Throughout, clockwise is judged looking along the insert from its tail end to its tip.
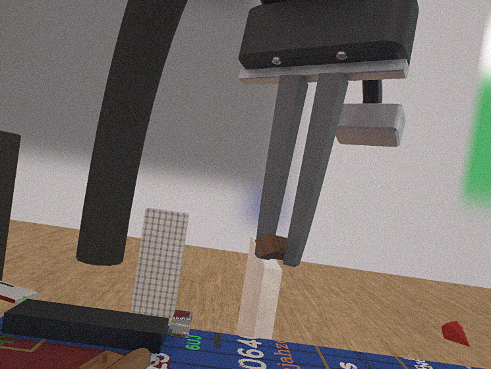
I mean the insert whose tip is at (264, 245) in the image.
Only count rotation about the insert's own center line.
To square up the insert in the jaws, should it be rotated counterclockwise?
yes
